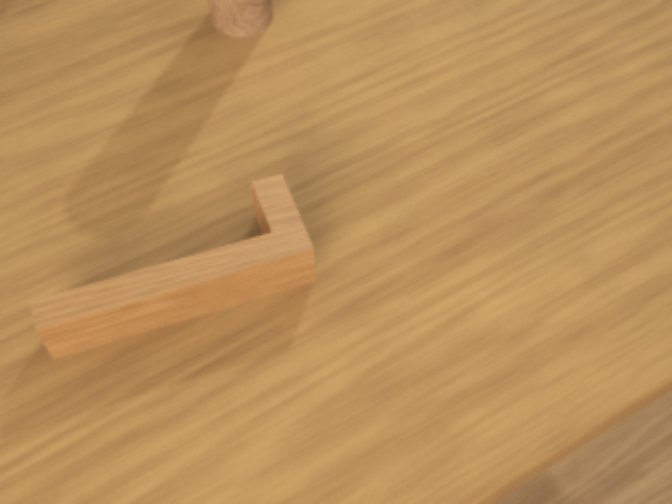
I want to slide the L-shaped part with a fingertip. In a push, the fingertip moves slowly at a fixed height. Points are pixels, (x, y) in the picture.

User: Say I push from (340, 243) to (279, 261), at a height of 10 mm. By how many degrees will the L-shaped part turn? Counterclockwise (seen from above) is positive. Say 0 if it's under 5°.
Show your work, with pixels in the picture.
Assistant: In the picture, it goes mostly left.
The center of mass is at (200, 275). Projected to the push's height, it's at (201, 280).
The push's line passes through the center of mass.
Pushing left, through the center of mass, slides it with almost no turn.
Answer: 0
